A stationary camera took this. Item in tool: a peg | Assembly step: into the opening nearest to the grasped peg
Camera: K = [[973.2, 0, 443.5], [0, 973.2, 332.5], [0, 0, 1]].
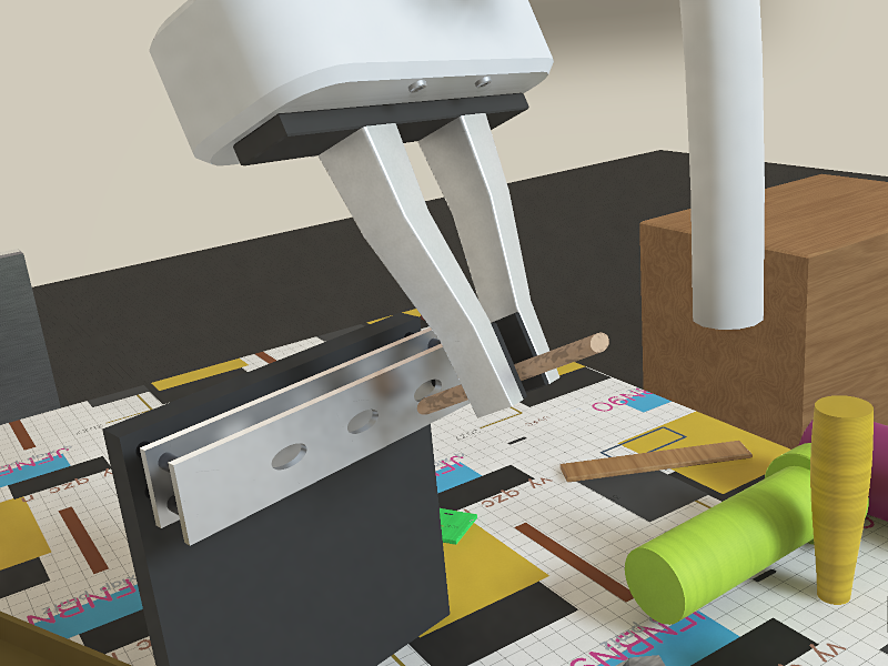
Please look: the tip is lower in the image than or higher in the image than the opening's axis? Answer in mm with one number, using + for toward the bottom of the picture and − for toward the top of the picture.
+5

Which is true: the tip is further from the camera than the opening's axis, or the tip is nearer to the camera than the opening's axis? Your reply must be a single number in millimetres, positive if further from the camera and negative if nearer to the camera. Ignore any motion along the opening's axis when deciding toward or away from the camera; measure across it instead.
-6

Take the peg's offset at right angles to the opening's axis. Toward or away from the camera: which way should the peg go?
Away from the camera
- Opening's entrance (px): (428, 390)
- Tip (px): (427, 405)
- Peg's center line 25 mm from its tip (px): (488, 383)
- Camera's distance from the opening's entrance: 31.7 cm
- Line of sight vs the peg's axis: 50.7°
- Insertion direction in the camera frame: [-0.71, -0.17, 0.68]
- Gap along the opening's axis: 7 mm
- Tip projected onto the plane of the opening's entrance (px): (411, 400)
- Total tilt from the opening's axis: 28.5°
